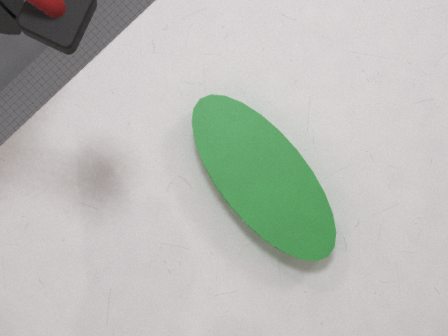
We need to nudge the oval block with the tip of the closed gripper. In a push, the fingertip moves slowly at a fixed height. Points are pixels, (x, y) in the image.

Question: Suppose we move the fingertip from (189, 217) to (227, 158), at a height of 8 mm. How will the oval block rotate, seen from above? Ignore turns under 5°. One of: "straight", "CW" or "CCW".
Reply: CW
